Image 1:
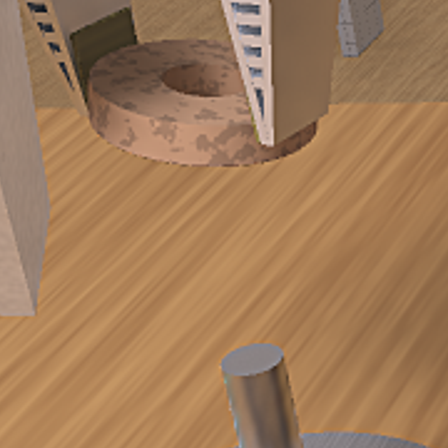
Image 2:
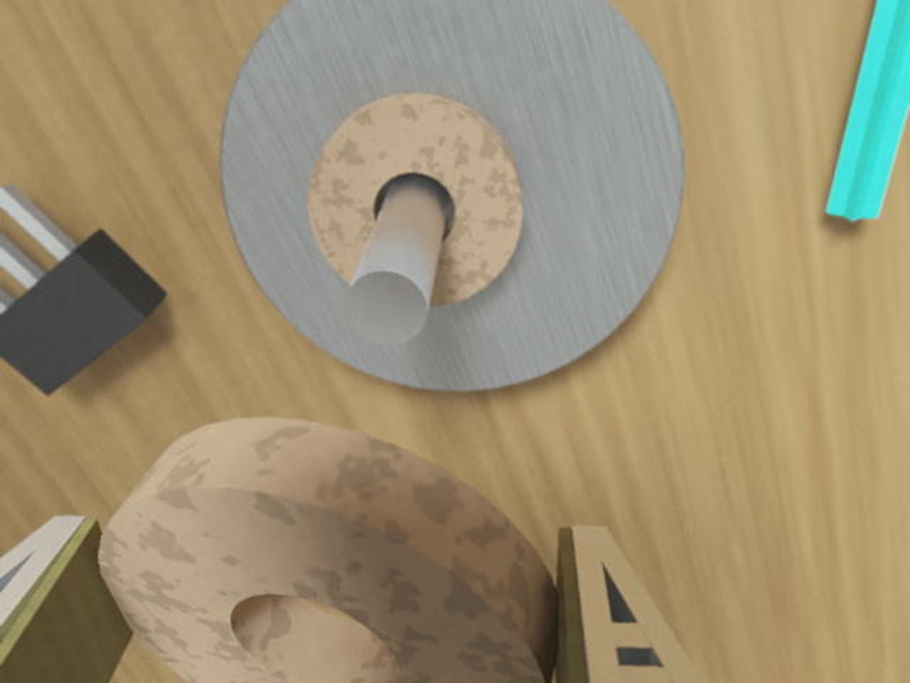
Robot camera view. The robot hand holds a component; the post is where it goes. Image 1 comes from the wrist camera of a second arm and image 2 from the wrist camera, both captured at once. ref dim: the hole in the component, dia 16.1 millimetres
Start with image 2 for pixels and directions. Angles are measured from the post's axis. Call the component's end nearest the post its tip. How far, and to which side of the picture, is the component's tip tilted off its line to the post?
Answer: 9.2° to the right
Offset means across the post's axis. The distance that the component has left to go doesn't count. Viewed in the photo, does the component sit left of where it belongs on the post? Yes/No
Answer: No
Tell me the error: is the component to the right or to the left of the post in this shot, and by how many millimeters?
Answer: To the right, 3.6 millimeters
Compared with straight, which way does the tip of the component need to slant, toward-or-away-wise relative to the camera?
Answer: Away from the camera
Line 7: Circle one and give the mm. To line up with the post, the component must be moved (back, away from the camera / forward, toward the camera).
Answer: Forward, toward the camera, 2.8 mm
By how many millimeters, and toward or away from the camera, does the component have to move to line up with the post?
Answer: 2.8 mm toward the camera.
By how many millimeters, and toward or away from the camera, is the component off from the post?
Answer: 2.8 mm away from the camera.
